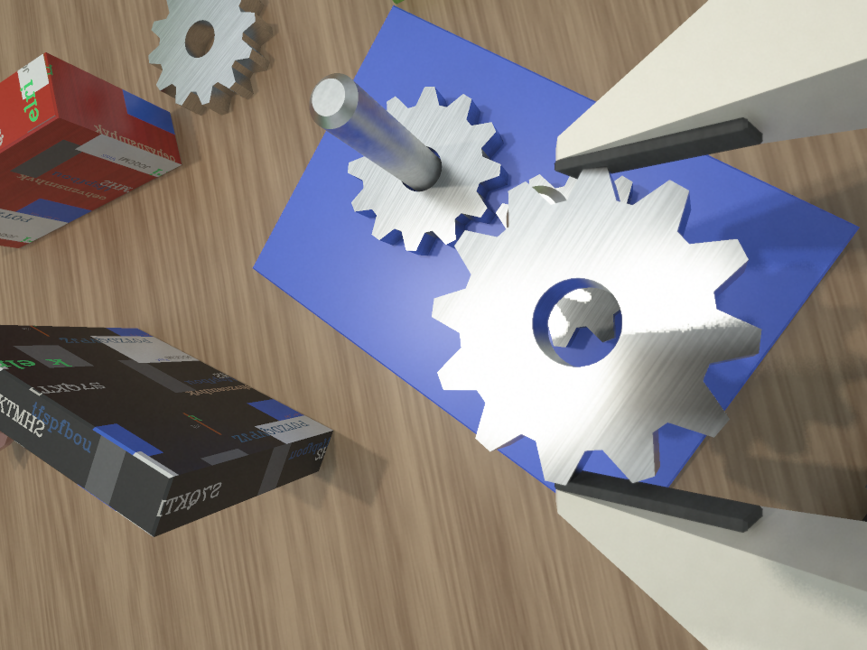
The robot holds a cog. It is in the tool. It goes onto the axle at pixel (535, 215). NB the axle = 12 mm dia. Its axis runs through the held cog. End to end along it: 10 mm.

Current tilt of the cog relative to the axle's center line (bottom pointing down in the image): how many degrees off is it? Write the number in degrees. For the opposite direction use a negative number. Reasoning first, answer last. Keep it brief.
Bottom at [588, 327]
10 mm back along its center line: [575, 322]
If it were straight, that would be at [582, 326]
The difference has a component of 4.3 px up in the image
At about 6.6 px/mm, that's 4.3 / 6.6 = 0.7 mm
Its upper end leans asin(0.7 / 10) = 4° that way, so its bottom points down in the image
=> 4
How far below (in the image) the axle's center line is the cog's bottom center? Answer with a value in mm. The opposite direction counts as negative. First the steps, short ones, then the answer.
Bottom at [588, 327], axle at [535, 215]
Gap along the axis ≈ 4.0 mm
Pushed straight on, it lands at [590, 328]
Its miss has a component of 115.2 px down in the image
Scale that way ≈ 5.6 px/mm
Offset = 115.2 / 5.6 = 20.6 mm
=> 20.6
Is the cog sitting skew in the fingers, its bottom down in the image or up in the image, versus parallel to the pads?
Down
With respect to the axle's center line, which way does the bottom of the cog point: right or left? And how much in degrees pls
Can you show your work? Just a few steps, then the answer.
Bottom at [588, 327]
10 mm back along its center line: [575, 322]
If it were straight, that would be at [582, 326]
The difference has a component of 6.7 px left
At about 6.79 px/mm, that's 6.7 / 6.79 = 1.0 mm
Its upper end leans asin(1.0 / 10) = 6° that way, so its bottom points right
=> Right, 6°
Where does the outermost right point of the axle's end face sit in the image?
[558, 213]
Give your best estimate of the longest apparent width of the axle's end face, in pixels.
45 px
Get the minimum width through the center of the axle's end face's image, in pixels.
42 px
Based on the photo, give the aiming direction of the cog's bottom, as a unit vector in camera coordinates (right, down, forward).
[0.44, 0.09, 0.89]
